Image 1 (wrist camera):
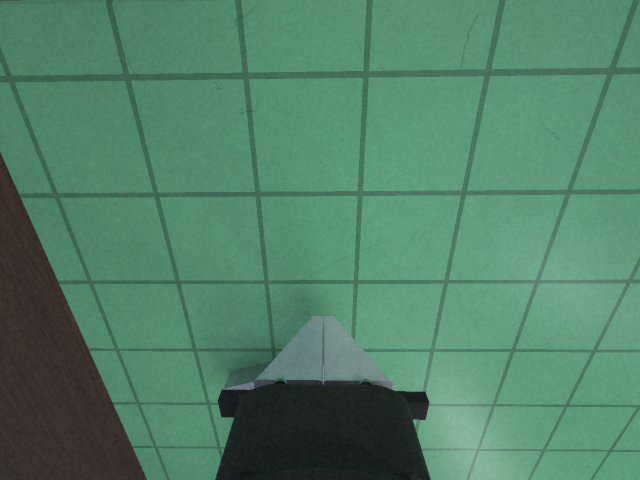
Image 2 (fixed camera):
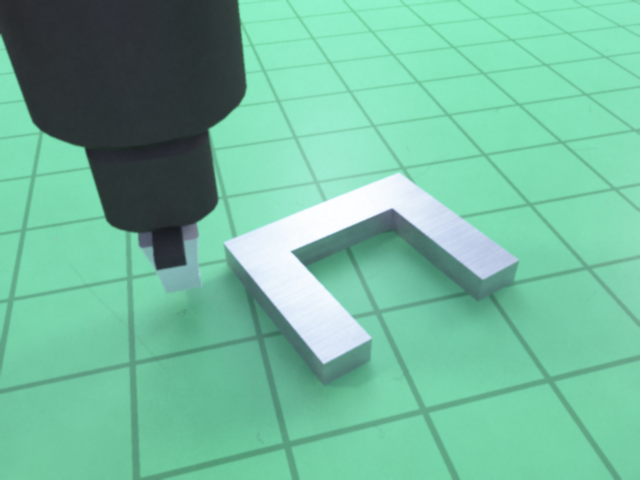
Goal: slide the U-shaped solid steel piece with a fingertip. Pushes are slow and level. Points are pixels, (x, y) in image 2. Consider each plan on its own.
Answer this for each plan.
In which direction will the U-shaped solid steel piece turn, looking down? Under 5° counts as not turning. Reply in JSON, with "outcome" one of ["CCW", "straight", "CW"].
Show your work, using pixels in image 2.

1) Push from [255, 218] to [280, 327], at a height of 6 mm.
Center of mass: [357, 252]
Looking along the push, its line passes 44 mm right of the center of mass.
Pushing on the right turns it counterclockwise.
Answer: {"outcome": "CCW"}

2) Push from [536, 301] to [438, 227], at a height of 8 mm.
Center of mass: [357, 252]
Looking along the push, its line passes 44 mm right of the center of mass.
Pushing on the right turns it counterclockwise.
Answer: {"outcome": "CCW"}
